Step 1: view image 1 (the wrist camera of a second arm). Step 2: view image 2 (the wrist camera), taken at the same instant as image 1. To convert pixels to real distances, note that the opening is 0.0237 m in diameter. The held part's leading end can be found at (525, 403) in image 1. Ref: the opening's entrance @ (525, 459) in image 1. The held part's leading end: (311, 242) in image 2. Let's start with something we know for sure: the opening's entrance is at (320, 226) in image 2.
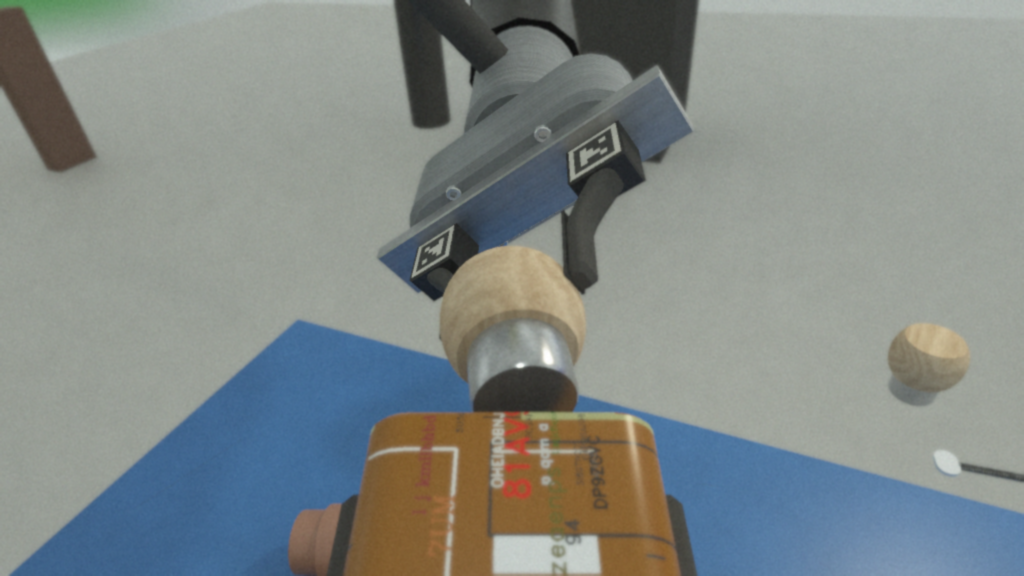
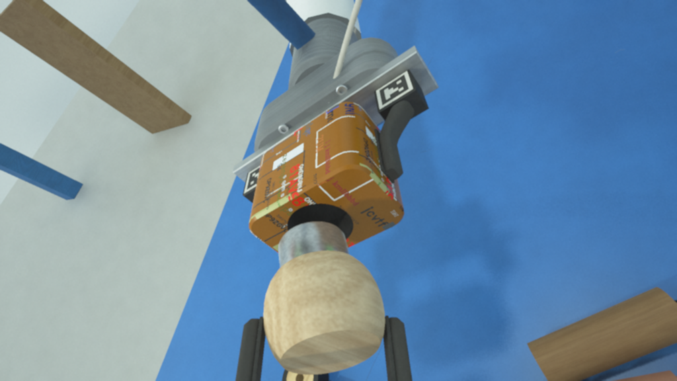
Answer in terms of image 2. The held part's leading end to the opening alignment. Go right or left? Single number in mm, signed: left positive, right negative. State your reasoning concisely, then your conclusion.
Leading end at (311, 242), opening at (320, 226)
Gap along the axis ≈ 10.0 mm
Pushed straight in, it lands at (312, 220)
Its miss has a component of 8.0 px left
Scale that way ≈ 2.81 px/mm
Offset = 8.0 / 2.81 = 2.8 mm
Final answer: -2.8
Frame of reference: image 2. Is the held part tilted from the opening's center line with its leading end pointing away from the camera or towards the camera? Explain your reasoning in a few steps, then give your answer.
If it were straight, the held part would be seen about 51° from end-on
It's seen about 53° from end-on
Its back end leans 53 - 51 = 2° away from the camera, so its leading end points towards the camera
Final answer: Towards
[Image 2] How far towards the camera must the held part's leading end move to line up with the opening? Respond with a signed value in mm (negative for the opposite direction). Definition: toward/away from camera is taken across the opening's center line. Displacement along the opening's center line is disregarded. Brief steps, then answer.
Image 2: leading end at (311, 242), opening at (320, 226)
Image 1: leading end at (525, 403), opening at (525, 459)
Let g be the gap along the axis, d the offset away from image 2's camera, and s the offset to the right in image 2
s ≈ -2.8 mm
In image 2 it looks 5.2 mm out along the axis: 0.75 g + 0.66 d + 0.01 s = 5.2
In image 1 it looks 10.9 mm out along the axis: 0.88 g - 0.37 d - 0.29 s = 10.9
Solving: g = 10.0 mm, d = -3.5 mm
Final answer: -3.5
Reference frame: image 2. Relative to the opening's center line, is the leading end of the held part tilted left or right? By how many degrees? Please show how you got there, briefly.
Leading end at (311, 242)
30 mm back along its center line: (326, 327)
If it were straight, that would be at (308, 327)
The difference has a component of 17.8 px right
At about 3.6 px/mm, that's 17.8 / 3.6 = 4.9 mm
Its back end leans asin(4.9 / 30) = 9° that way, so its leading end points left
Final answer: Left, 9°
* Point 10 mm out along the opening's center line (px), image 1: (524, 415)
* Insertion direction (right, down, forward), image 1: [0.00, 0.71, -0.70]
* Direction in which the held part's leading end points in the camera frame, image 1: [0.10, 0.61, -0.79]
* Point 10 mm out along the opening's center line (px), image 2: (320, 249)
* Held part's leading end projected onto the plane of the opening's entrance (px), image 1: (526, 447)
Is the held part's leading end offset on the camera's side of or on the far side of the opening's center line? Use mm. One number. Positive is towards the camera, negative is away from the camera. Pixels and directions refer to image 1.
4.4
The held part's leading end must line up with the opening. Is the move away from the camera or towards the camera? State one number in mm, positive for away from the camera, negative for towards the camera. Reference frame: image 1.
4.4
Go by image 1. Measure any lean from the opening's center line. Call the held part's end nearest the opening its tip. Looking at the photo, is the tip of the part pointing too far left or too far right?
It's pointing too far right.
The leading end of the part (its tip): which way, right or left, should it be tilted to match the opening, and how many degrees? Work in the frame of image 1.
Left, 6°
